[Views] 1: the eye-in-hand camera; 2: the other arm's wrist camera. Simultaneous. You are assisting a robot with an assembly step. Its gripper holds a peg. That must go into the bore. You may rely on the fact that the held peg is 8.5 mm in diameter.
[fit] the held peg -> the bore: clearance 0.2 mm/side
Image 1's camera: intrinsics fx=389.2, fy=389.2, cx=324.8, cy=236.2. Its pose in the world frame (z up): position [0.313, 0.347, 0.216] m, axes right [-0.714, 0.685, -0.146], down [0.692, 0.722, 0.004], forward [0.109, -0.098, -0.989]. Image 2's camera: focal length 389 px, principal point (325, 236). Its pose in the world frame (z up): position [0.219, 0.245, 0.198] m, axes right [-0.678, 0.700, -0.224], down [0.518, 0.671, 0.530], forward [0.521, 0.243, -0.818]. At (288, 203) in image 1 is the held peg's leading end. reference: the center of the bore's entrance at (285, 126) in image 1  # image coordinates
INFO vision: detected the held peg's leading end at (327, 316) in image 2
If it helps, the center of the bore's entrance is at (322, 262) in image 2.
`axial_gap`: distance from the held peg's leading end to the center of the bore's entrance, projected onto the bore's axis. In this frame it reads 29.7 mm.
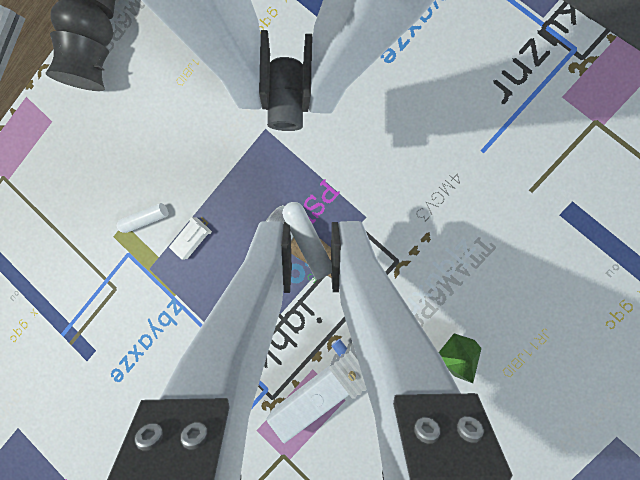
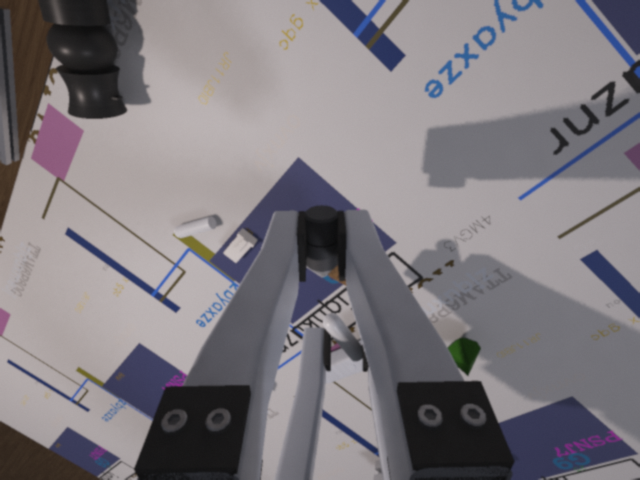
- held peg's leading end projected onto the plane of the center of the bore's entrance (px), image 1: (290, 125)
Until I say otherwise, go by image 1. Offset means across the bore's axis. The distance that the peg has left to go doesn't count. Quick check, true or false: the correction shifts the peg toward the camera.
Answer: False
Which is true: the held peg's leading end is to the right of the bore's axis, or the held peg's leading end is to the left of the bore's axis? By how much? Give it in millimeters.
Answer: right, 2.2 mm
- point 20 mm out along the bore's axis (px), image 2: (322, 297)
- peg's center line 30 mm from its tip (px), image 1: (324, 272)
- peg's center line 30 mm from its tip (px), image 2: (356, 353)
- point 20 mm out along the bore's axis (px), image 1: (283, 178)
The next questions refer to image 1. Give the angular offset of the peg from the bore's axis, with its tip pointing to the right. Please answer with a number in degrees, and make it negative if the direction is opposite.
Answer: -29
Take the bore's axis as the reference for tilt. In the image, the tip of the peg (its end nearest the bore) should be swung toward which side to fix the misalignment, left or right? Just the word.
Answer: right
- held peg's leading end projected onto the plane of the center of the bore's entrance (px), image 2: (327, 264)
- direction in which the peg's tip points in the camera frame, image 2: [-0.49, -0.71, -0.51]
